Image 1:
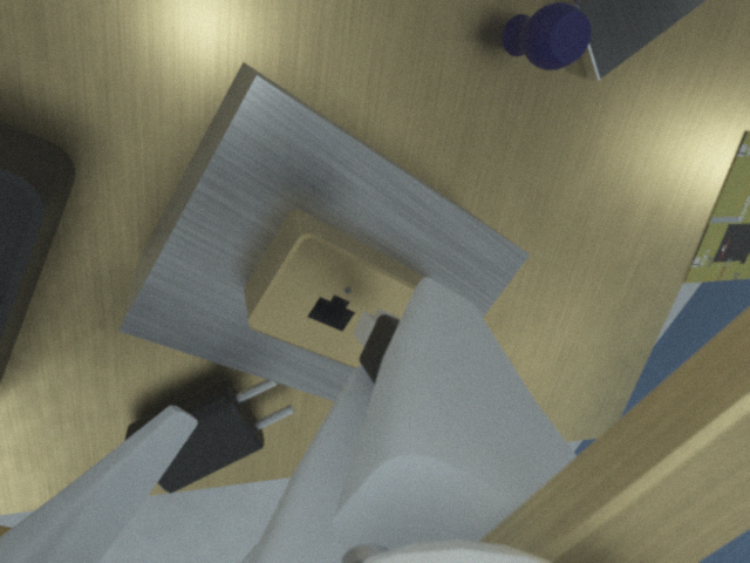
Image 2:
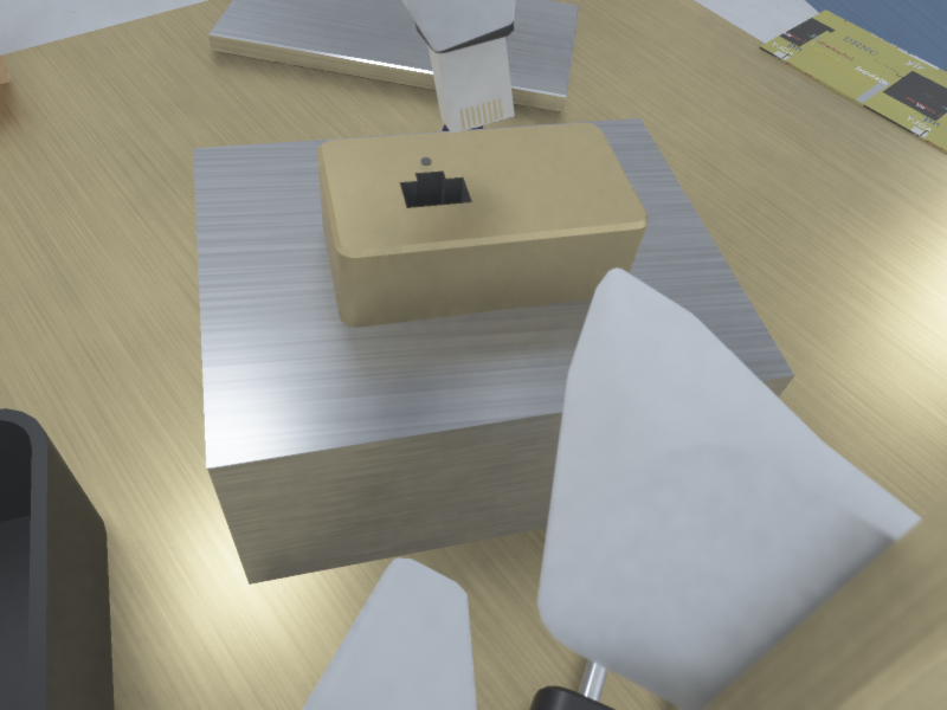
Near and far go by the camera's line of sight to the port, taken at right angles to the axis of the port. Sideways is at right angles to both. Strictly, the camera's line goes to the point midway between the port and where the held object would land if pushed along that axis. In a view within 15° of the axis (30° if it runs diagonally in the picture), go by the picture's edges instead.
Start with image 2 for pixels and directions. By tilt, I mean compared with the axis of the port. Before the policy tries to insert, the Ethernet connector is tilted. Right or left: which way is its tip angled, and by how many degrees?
Right, 14.4 degrees
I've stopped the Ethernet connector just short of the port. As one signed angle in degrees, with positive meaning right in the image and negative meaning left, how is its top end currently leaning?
-14.4°
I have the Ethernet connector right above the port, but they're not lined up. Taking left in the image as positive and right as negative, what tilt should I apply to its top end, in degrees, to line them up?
-14.4°
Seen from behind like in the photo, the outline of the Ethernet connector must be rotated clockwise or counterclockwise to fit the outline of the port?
clockwise
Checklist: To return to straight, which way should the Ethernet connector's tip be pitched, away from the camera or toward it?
The tip should be pitched 9.3° away from the camera.
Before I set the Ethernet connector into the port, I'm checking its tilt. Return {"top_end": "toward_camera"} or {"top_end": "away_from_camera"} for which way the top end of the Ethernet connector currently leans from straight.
{"top_end": "away_from_camera"}
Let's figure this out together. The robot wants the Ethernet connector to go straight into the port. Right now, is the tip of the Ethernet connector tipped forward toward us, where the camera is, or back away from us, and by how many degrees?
Forward toward us, 9.3 degrees.
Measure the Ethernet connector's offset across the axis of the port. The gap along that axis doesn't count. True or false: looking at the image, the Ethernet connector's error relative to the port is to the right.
True
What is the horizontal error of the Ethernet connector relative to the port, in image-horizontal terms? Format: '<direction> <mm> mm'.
right 6 mm
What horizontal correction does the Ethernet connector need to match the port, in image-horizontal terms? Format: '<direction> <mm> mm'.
left 6 mm
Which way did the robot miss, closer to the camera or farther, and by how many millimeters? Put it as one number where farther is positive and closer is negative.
+8 mm
